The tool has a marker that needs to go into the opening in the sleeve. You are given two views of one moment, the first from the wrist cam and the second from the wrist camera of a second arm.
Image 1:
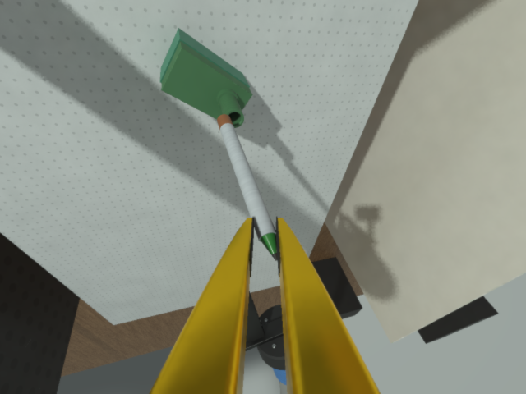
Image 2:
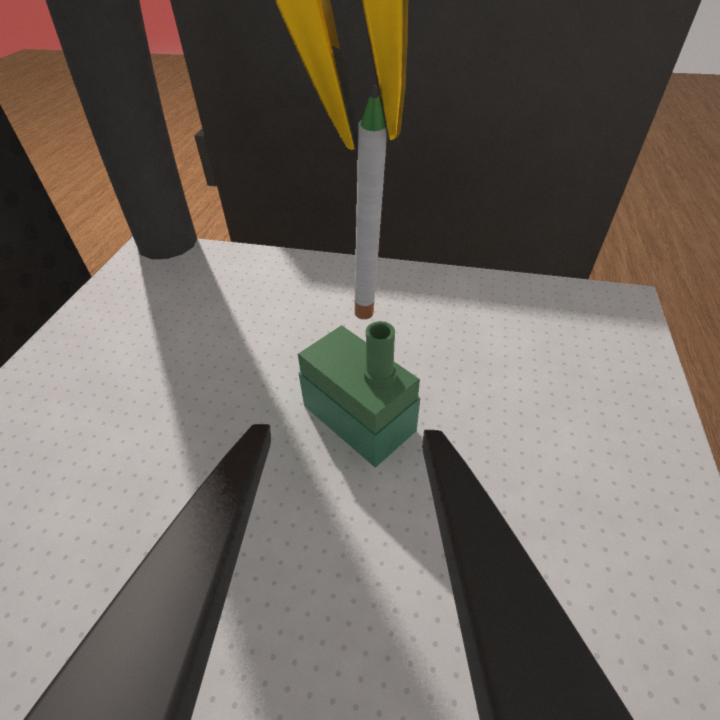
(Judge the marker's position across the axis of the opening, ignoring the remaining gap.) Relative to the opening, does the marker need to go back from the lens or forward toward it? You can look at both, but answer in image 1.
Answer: Back from the lens, 8.7 mm.

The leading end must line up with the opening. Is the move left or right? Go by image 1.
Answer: right

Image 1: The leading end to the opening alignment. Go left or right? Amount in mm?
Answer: right, 10.6 mm

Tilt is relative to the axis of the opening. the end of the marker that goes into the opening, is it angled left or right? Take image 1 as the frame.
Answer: left

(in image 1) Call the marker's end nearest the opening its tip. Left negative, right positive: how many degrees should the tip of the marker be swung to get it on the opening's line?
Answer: 2°

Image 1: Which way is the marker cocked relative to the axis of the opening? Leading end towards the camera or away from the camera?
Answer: towards

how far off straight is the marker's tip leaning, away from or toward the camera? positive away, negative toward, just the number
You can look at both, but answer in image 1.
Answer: -9°
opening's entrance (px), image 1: [234, 119]
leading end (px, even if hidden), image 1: [223, 119]
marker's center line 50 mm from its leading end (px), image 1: [236, 154]
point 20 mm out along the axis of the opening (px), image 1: [238, 129]
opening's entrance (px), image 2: [380, 331]
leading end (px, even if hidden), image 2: [363, 313]
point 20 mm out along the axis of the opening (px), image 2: [380, 308]
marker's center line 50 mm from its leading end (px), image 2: [366, 258]
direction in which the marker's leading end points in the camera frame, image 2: [-0.02, 0.58, 0.82]
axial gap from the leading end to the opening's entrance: 9.4 mm
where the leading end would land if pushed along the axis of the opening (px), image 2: [364, 323]
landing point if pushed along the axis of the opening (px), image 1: [222, 114]

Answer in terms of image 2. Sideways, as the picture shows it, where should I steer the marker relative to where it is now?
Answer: Further right

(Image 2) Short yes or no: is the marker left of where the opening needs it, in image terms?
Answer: Yes

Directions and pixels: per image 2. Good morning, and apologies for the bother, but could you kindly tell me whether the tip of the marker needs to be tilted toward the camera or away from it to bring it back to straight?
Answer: Toward
